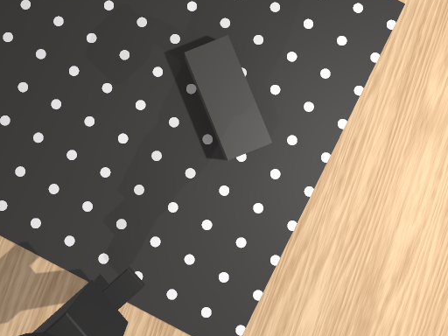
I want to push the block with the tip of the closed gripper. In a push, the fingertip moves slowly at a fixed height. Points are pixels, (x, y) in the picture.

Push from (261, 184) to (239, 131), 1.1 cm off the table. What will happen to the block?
It slides along with almost no turn.
